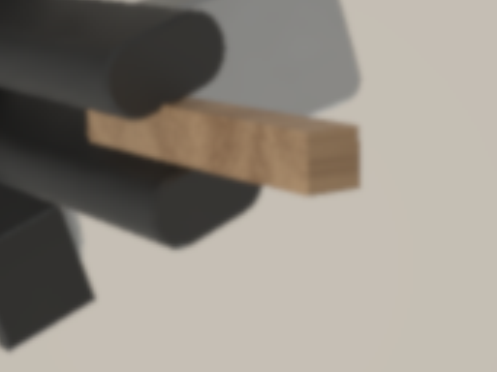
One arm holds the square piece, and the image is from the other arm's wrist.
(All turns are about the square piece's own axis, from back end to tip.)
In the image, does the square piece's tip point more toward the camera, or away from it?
Toward

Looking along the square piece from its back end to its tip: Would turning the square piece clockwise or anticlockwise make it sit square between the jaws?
Clockwise
